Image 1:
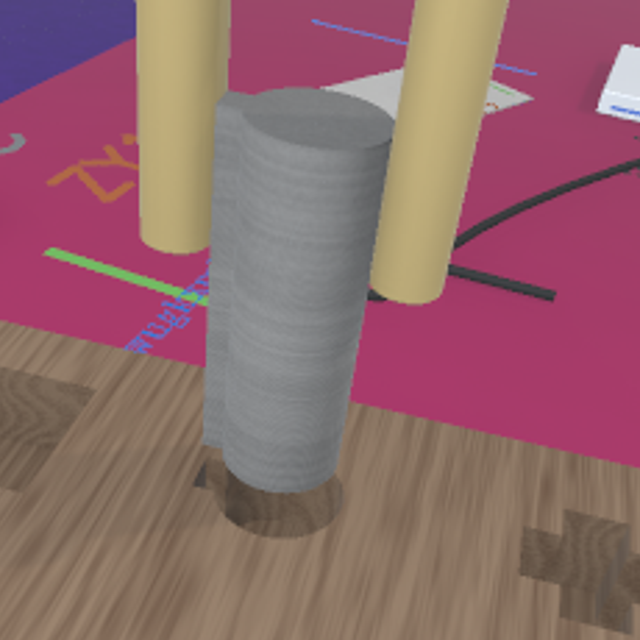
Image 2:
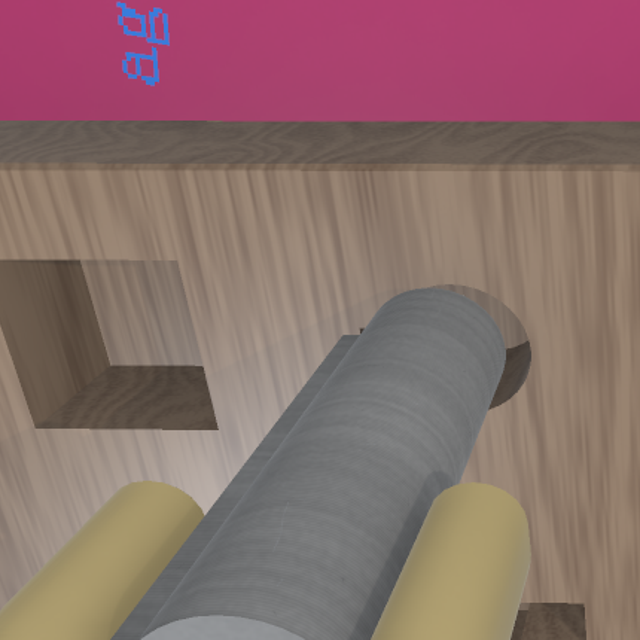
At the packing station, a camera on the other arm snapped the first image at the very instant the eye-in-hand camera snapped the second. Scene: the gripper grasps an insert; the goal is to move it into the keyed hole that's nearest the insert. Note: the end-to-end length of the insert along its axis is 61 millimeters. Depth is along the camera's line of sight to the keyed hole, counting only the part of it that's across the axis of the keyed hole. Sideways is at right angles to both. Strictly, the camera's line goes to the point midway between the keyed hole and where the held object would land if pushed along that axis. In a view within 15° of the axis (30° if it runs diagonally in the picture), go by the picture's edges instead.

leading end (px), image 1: (280, 452)
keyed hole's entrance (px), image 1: (279, 490)
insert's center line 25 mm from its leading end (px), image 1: (294, 337)
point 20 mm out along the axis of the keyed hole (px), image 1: (288, 405)
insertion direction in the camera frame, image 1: [-0.10, 0.74, 0.67]
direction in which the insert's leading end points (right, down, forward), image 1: [-0.12, 0.74, 0.66]
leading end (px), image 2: (436, 349)
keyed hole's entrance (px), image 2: (457, 350)
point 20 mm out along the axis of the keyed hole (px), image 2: (418, 425)
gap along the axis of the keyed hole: 6 mm
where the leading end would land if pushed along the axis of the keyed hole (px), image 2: (447, 330)
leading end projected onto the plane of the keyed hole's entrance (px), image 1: (278, 476)
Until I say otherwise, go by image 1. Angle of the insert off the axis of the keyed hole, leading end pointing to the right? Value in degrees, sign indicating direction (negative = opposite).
-0.7
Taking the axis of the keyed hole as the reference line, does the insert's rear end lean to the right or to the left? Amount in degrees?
right, 0.7°
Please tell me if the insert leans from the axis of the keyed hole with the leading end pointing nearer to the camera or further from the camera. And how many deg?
nearer, 0.2°
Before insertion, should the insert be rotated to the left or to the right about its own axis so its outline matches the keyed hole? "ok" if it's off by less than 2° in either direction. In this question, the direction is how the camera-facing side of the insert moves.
ok
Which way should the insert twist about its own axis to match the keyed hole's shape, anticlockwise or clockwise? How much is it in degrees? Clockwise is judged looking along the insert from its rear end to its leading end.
clockwise, 0.4°
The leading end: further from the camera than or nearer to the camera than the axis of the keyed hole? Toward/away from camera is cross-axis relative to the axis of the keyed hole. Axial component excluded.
further
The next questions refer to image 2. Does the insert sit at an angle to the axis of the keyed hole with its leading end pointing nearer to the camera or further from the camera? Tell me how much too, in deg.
further, 0.6°
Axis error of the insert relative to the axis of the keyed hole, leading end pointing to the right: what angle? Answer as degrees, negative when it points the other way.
-0.3
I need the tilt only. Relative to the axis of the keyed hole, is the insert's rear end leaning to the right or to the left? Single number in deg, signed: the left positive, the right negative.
-0.3
